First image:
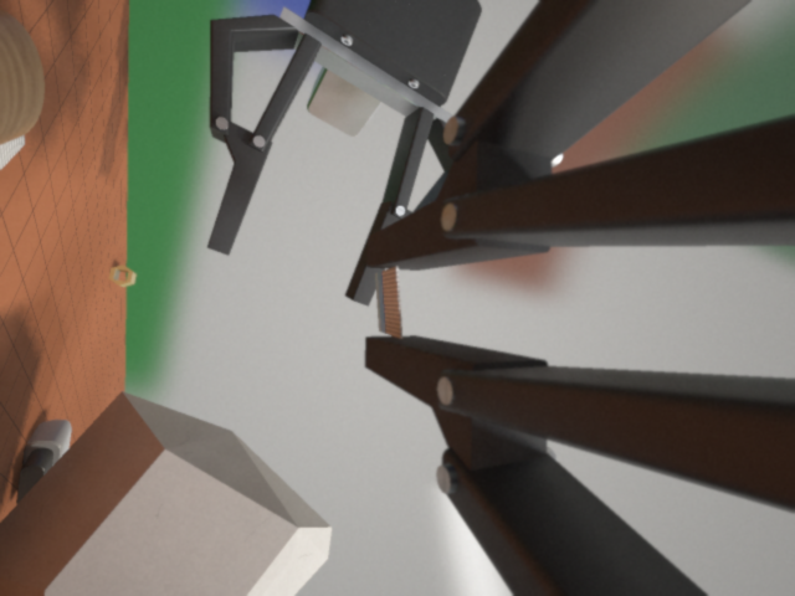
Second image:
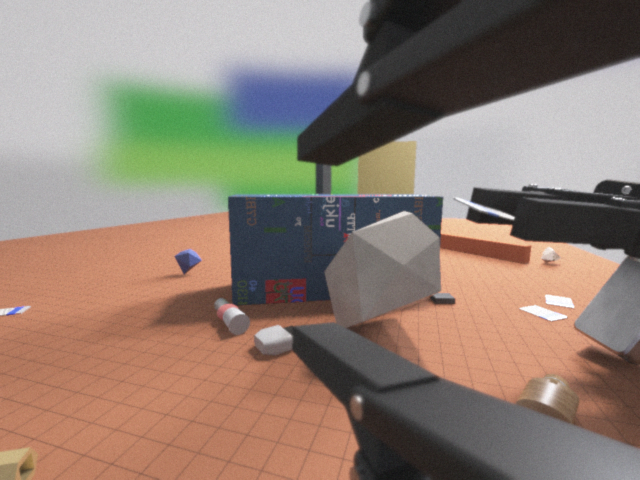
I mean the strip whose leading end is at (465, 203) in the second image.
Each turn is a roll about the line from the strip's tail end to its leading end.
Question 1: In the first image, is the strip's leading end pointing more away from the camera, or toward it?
Away
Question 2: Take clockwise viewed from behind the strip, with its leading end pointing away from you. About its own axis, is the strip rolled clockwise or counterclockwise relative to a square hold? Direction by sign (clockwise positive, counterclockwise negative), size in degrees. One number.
-5
